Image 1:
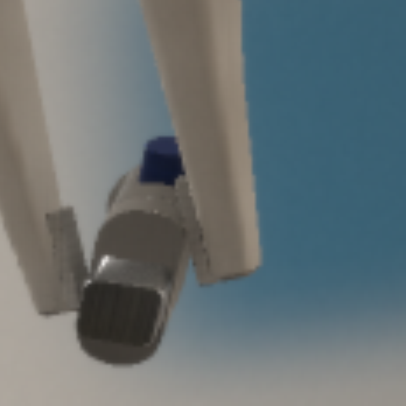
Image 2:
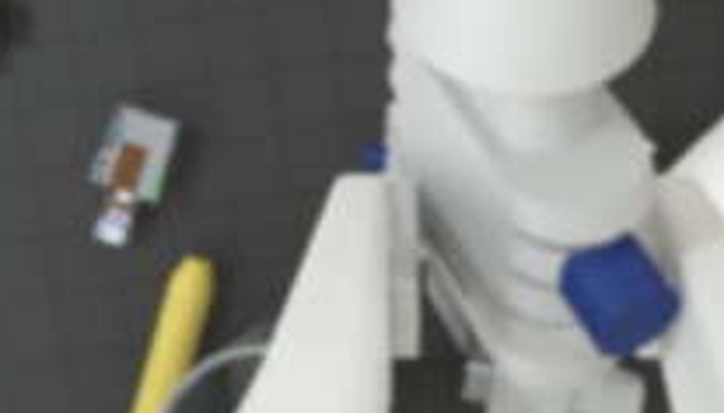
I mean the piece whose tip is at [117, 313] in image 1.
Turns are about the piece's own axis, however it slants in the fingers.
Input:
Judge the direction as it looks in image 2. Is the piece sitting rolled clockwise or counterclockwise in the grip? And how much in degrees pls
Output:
Counterclockwise, 26°

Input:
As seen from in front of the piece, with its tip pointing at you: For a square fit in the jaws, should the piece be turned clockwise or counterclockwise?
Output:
Counterclockwise

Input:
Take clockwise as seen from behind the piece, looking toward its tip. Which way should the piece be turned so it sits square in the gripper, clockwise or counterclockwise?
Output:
Clockwise
